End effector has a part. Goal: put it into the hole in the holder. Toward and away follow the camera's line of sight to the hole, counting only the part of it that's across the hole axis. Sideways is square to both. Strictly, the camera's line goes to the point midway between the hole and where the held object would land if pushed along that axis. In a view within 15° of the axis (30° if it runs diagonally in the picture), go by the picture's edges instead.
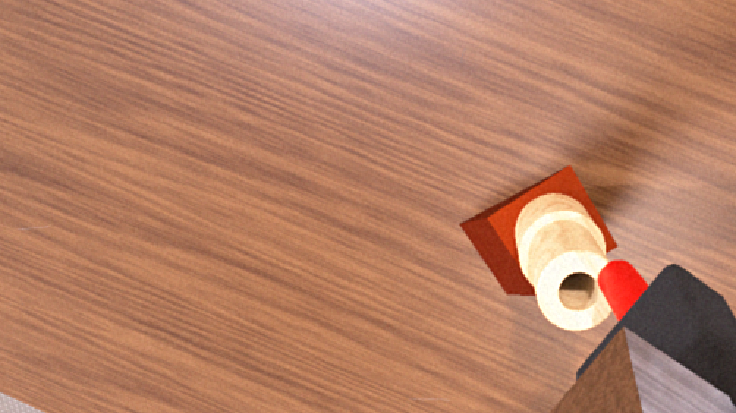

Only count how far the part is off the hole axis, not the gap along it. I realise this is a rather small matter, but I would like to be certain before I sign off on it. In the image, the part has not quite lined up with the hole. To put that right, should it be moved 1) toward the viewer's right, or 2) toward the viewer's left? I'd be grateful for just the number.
2
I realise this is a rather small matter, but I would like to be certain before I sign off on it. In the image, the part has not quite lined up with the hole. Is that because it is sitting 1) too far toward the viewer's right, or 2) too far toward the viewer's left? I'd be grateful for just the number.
1
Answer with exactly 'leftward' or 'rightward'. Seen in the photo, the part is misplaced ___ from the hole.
rightward
